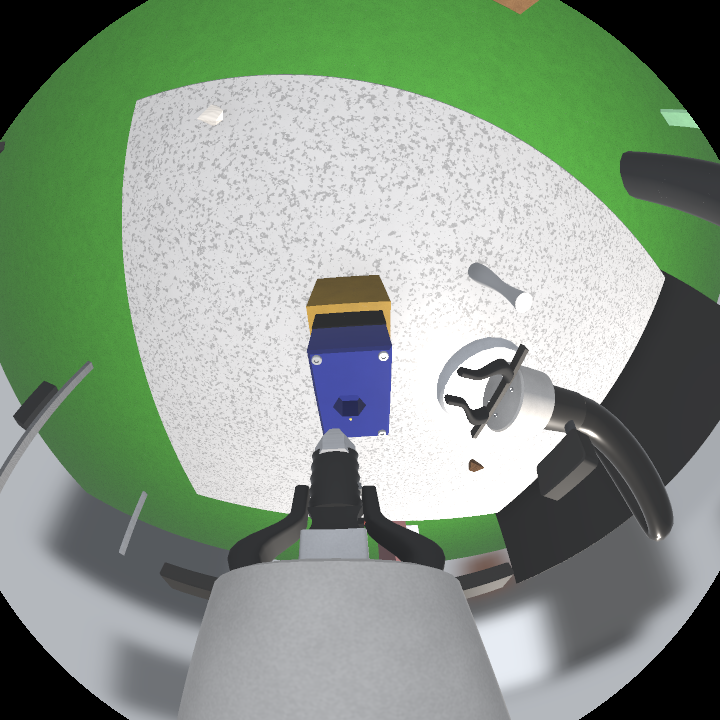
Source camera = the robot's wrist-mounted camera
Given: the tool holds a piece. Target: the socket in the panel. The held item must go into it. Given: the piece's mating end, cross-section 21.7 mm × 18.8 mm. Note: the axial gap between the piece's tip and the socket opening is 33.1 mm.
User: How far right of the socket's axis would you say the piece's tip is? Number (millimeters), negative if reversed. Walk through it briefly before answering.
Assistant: Tip at (335, 433), socket at (349, 406)
Gap along the axis ≈ 33.1 mm
Pushed straight in, it lands at (336, 395)
Its miss has a component of 12.8 px left
Scale that way ≈ 1.49 px/mm
Offset = 12.8 / 1.49 = 8.6 mm
Answer: -8.6
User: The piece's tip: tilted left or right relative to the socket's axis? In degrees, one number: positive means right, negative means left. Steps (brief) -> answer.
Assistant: Tip at (335, 433)
50 mm back along its center line: (335, 513)
If it were straight, that would be at (332, 516)
The difference has a component of 2.8 px right
At about 2.28 px/mm, that's 2.8 / 2.28 = 1.2 mm
Its tail end leans asin(1.2 / 50) = 1° that way, so its tip points left
Answer: -1
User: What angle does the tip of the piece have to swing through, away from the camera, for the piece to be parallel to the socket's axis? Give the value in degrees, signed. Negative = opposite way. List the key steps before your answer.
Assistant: Tip at (335, 433)
50 mm back along its center line: (335, 513)
If it were straight, that would be at (332, 516)
The difference has a component of 2.7 px closer to the camera
At about 0.85 px/mm, that's 2.7 / 0.85 = 3.2 mm
Its tail end leans asin(3.2 / 50) = 4° that way, so its tip points farther from the camera
Answer: -4
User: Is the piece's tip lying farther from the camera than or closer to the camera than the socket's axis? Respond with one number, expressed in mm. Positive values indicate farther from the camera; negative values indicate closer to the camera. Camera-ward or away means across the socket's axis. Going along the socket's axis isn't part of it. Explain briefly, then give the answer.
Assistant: Tip at (335, 433), socket at (349, 406)
Gap along the axis ≈ 33.1 mm
Pushed straight in, it lands at (336, 395)
Its miss has a component of 10.1 px closer to the camera
Scale that way ≈ 1.11 px/mm
Offset = 10.1 / 1.11 = 9.1 mm
Answer: -9.1
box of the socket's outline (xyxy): [333, 394, 365, 416]
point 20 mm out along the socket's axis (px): (349, 427)
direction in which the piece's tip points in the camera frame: [-0.05, -0.51, 0.86]
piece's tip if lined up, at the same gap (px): (349, 444)
